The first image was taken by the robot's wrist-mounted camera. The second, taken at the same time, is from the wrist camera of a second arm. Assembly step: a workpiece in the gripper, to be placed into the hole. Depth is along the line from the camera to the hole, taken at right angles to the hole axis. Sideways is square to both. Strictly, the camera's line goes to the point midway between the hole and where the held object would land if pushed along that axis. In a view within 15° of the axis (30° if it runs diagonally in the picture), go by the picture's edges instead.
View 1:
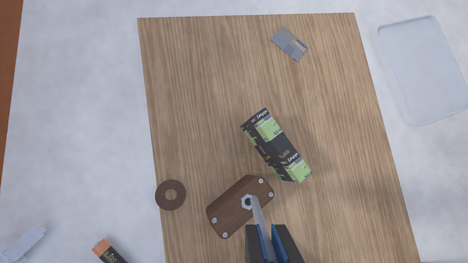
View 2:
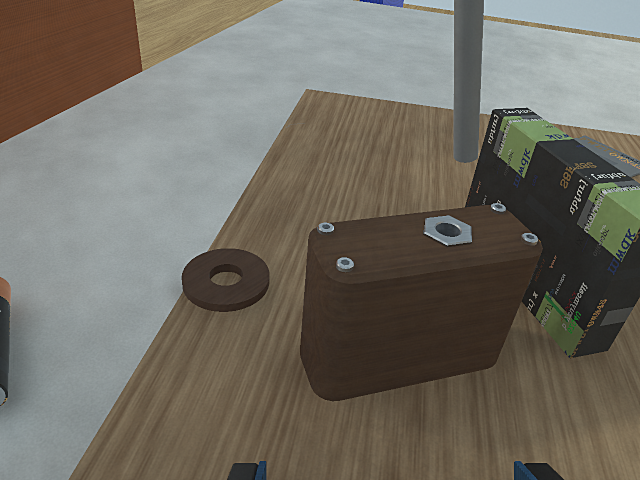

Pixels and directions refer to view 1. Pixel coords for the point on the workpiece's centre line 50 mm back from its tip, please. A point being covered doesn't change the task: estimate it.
(260, 222)

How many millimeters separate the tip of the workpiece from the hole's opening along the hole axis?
21.8 mm

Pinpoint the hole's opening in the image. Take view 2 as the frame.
(448, 228)

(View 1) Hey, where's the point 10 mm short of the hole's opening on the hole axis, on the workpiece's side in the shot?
(251, 203)

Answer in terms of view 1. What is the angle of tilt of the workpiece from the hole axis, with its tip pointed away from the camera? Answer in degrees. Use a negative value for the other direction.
+5.2

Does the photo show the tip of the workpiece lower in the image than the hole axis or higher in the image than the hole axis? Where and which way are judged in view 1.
Higher

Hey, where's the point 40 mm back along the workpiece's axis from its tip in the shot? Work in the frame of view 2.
(468, 12)

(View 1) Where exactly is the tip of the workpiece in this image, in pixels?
(253, 199)

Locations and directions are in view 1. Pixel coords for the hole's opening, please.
(248, 201)

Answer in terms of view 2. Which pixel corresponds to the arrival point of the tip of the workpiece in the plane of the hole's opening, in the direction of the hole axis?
(448, 219)

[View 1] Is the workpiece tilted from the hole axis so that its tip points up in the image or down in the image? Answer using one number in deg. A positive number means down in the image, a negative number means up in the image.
-13.9

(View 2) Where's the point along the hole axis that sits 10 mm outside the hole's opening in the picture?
(455, 200)

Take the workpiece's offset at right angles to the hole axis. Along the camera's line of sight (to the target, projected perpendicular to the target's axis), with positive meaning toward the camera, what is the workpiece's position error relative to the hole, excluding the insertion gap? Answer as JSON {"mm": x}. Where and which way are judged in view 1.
{"mm": 3.2}

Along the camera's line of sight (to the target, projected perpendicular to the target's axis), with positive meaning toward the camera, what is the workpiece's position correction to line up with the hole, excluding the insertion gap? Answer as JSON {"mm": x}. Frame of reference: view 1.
{"mm": -3.2}

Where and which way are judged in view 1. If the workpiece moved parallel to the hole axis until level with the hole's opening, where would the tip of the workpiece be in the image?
(247, 196)

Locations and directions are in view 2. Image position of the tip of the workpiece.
(465, 156)

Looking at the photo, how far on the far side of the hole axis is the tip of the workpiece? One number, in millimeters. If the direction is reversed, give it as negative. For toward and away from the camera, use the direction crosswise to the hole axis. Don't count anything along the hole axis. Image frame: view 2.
+5.5

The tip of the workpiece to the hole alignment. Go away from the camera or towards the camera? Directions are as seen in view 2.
Towards

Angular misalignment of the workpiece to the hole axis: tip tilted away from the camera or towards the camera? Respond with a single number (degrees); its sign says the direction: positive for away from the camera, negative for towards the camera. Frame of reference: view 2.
+9.8
